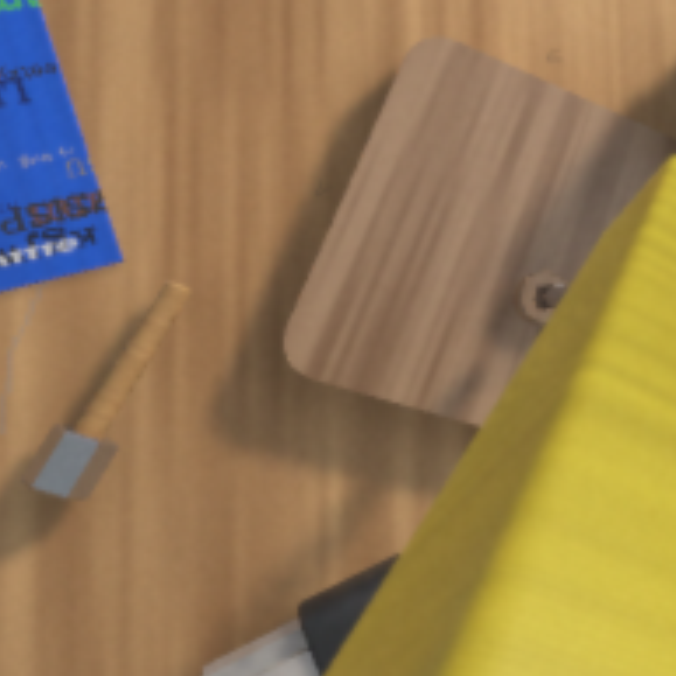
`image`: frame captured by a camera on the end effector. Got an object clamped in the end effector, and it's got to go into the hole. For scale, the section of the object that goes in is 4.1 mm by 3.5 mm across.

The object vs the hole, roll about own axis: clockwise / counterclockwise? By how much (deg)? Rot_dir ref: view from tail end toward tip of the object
Can't tell exactly from this view: probably between 40.0 degrees clockwise and 2.0 degrees clockwise. I'd look again from closer, or from another side.
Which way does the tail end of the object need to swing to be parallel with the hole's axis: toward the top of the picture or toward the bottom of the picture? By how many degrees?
Can't tell exactly from this view: probably between 8.0 degrees up and 20.0 degrees down. I'd look again from closer, or from another side.
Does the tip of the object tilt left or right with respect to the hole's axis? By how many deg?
Can't tell exactly from this view: probably between 11.0 degrees left and 17.0 degrees right. A closer look or another angle would help.
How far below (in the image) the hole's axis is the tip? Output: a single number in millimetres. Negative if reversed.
0.0
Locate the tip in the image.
(554, 296)
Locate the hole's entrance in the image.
(546, 297)
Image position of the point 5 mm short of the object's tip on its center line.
(561, 296)
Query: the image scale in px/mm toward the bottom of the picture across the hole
5.4
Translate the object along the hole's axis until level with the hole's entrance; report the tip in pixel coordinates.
(545, 297)
